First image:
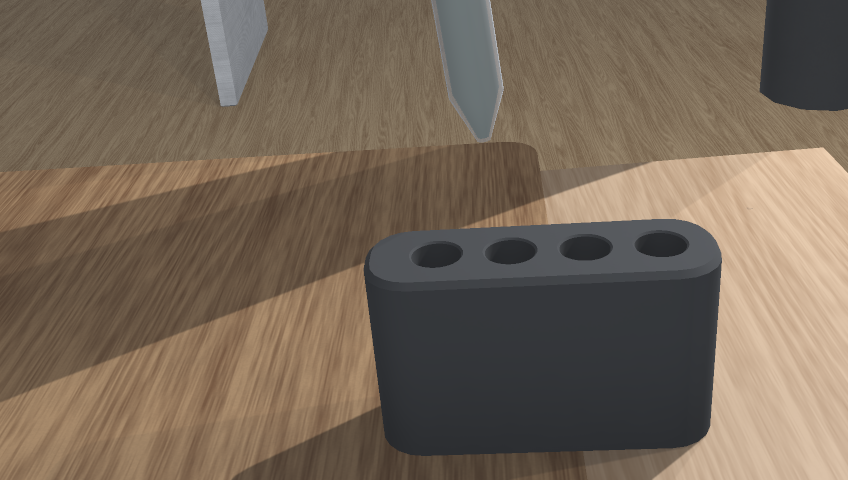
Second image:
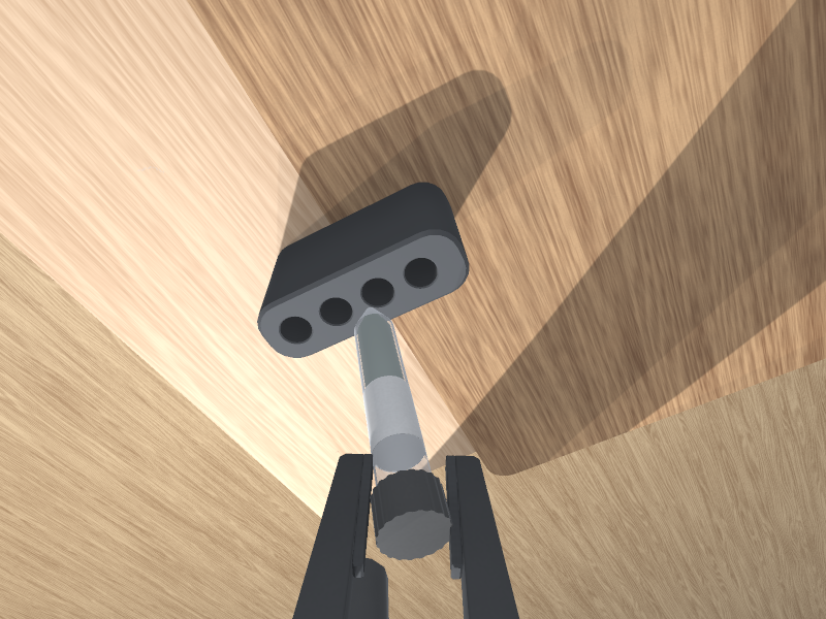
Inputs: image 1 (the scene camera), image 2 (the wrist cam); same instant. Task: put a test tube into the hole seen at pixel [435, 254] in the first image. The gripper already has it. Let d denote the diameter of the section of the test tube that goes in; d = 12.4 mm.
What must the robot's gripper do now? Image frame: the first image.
Tilt the test tube's tail end 5.7 degrees right and 2.6 degrees to the near side, pivoting on its leading end. Shift the test tube 13.6 mm left and 15.7 mm to the far side. Then guide it straight in.
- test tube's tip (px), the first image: [483, 139]
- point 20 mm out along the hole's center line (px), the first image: [429, 184]
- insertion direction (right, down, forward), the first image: [0.08, 0.88, 0.48]
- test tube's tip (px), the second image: [370, 311]
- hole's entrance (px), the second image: [421, 273]
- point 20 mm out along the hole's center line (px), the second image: [425, 299]
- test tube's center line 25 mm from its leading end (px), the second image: [379, 357]
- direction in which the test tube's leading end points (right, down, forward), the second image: [-0.17, -0.53, 0.83]
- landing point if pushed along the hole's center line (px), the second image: [370, 258]
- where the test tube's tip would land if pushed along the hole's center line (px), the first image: [491, 281]

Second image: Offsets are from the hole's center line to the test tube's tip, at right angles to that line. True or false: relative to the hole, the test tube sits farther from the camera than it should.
False

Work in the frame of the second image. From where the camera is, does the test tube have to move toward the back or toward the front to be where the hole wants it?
back
